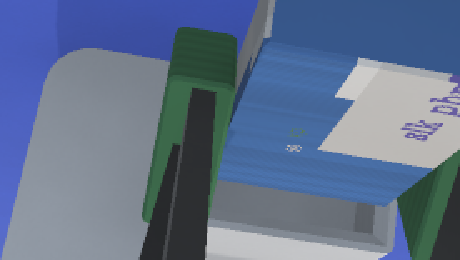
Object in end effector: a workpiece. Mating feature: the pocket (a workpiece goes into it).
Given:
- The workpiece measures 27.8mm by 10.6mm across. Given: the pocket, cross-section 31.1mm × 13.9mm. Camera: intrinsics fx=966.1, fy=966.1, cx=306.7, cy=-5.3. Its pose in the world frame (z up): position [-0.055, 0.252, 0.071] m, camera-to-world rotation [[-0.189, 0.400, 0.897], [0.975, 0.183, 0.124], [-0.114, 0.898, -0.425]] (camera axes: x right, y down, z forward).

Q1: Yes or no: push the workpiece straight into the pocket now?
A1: Yes. It's lined up and straight, so slide it straight in.

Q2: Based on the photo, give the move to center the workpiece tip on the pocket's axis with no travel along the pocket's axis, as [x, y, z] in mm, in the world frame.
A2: [0.0, 0.0, 0.0]

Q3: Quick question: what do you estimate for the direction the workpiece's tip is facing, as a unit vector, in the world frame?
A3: [1.00, 0.00, 0.00]

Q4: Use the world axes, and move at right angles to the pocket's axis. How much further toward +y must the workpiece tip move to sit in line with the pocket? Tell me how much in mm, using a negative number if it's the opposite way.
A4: 0

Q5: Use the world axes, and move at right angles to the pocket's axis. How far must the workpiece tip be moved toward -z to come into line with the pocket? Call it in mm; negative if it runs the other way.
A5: 0
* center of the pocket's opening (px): (288, 176)
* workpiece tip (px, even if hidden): (300, 159)
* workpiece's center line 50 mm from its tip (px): (384, 46)
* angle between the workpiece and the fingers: 46 degrees
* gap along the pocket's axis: 11 mm
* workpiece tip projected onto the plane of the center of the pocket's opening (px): (288, 176)
